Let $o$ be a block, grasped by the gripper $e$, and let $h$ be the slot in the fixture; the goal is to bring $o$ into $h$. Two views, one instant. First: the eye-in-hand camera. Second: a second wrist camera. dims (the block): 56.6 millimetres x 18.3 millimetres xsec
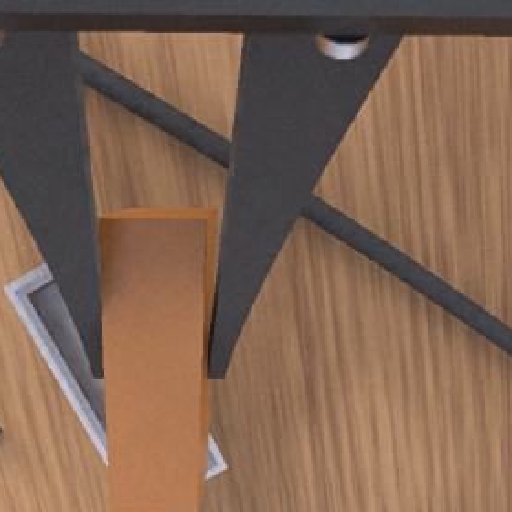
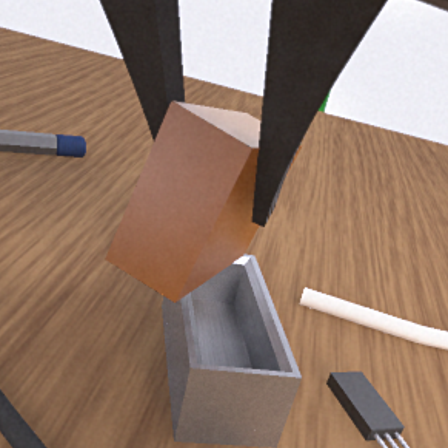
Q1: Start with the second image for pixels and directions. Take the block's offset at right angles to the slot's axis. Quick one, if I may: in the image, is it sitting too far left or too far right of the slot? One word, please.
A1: left
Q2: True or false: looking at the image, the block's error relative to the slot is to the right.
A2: False
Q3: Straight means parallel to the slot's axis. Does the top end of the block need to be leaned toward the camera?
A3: Yes
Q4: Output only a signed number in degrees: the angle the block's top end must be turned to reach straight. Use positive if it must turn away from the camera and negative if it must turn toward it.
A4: -6
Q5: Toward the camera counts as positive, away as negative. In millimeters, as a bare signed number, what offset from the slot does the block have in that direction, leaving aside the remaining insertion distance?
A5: 6
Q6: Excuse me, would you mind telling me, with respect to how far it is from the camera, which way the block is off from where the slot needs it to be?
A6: Too near the camera
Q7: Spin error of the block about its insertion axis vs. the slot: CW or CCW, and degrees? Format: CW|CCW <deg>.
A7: CW 29
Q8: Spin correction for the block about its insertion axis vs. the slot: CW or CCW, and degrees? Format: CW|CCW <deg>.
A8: CCW 29
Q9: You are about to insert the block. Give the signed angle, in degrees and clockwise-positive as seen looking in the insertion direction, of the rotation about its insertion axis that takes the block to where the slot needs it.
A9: -29°
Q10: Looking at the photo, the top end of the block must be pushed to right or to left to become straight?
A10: left
